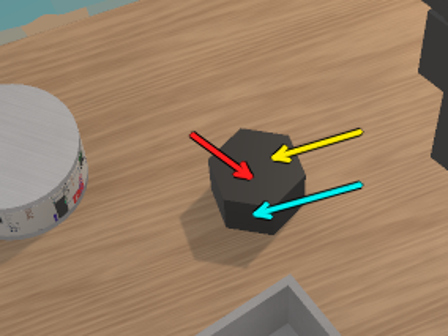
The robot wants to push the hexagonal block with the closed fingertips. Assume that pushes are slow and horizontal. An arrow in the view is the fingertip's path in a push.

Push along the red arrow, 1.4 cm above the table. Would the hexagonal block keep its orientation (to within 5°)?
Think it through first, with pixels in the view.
The push goes from [192, 135] to [249, 176].
In the view, it goes mostly right.
The center of mass is at [257, 181].
The push's line passes through the center of mass.
Pushing right, through the center of mass, slides it with almost no turn.
Answer: Yes
